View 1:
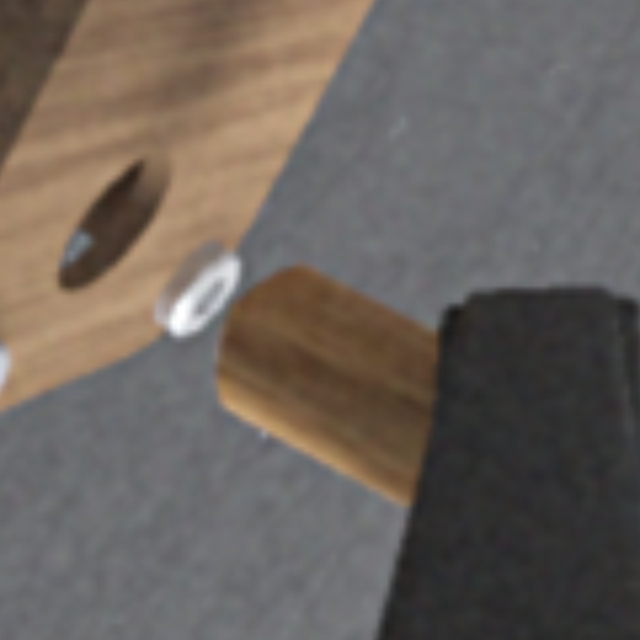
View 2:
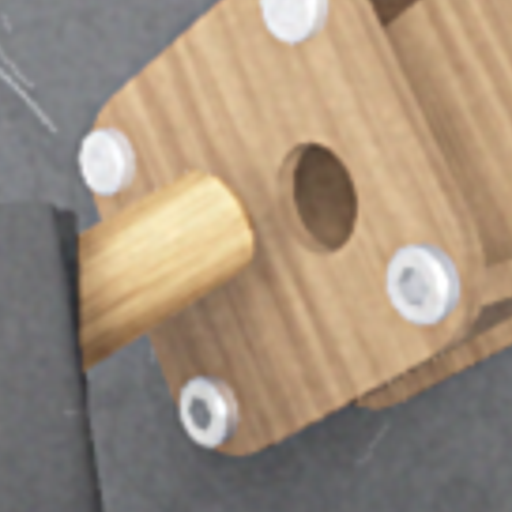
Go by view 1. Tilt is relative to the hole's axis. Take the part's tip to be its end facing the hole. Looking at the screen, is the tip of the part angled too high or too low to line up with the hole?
Too low
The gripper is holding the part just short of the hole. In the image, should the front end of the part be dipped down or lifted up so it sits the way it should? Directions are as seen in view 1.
up
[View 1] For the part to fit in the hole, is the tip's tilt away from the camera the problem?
Yes
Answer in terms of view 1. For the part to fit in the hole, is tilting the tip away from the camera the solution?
No
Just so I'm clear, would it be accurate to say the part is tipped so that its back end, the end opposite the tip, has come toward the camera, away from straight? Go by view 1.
Yes
